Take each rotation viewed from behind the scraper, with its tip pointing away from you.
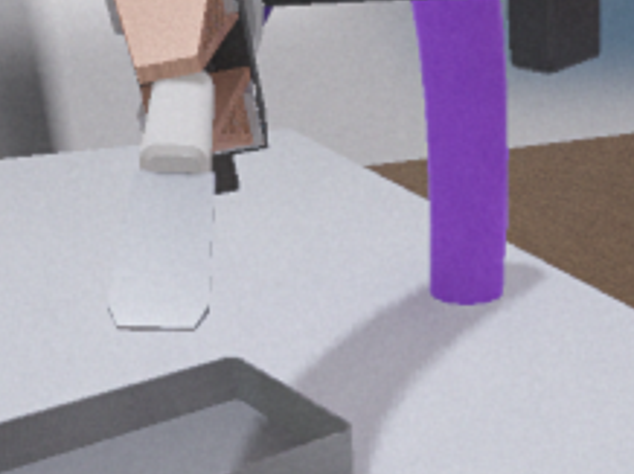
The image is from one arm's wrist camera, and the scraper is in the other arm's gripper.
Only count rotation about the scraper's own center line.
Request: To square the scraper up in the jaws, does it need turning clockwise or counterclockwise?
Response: clockwise
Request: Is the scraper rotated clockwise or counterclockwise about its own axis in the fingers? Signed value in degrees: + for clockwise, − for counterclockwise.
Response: -12.5
